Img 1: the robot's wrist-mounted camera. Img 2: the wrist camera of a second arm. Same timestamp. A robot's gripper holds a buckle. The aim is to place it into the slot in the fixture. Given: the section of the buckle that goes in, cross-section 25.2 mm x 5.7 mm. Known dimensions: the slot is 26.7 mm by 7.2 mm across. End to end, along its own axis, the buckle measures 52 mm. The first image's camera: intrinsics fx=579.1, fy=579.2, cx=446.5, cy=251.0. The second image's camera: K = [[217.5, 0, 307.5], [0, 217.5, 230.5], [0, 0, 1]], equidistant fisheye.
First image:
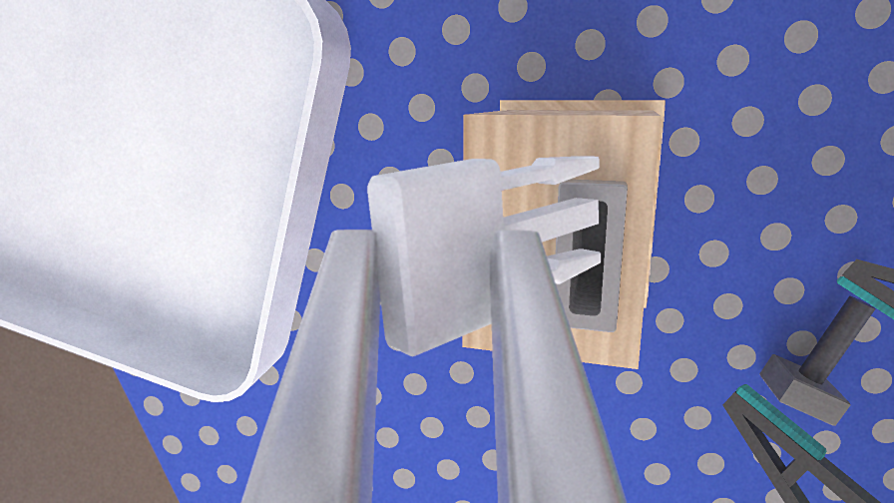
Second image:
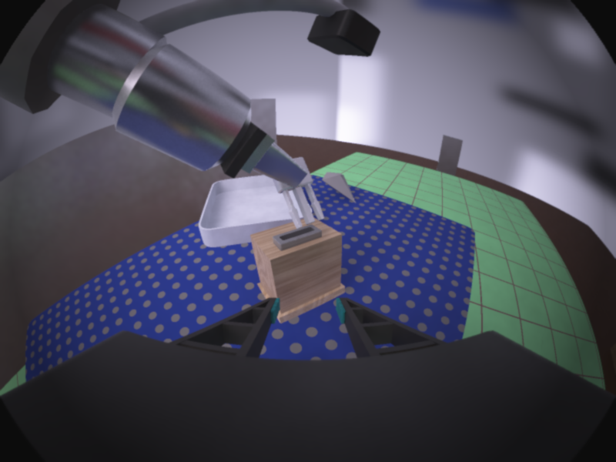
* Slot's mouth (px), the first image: [587, 259]
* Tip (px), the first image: [588, 210]
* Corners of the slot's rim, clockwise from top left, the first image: [574, 199], [608, 201], [600, 316], [568, 313]
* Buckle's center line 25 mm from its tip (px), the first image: [506, 234]
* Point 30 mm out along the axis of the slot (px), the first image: [575, 303]
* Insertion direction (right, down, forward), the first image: [0.30, -0.25, 0.92]
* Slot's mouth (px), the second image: [297, 233]
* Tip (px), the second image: [310, 223]
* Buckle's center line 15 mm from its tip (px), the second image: [303, 204]
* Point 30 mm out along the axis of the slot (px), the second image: [293, 193]
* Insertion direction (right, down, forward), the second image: [0.06, 0.89, 0.45]
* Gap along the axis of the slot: 4 mm
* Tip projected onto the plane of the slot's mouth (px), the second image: [311, 228]
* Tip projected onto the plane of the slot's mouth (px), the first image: [590, 206]

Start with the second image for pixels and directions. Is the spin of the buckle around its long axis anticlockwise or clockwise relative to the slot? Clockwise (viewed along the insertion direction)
Anticlockwise

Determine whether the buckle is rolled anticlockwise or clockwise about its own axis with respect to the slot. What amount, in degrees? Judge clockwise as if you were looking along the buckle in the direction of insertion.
4° anticlockwise

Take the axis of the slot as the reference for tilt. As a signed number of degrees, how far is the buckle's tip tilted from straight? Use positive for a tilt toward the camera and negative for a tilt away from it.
+28°

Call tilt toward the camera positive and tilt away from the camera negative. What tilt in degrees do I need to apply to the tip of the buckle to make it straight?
-28°

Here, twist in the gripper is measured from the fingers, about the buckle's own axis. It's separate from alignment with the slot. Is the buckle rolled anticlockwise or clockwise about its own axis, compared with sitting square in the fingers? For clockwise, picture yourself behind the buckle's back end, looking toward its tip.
Anticlockwise

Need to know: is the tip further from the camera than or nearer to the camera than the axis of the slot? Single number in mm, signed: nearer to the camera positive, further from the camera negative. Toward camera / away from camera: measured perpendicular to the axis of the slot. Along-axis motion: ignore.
-6

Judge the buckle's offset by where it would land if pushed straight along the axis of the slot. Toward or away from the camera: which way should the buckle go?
Toward the camera

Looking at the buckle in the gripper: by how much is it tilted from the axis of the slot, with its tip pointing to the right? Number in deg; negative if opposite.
+18

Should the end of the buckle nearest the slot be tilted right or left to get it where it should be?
left
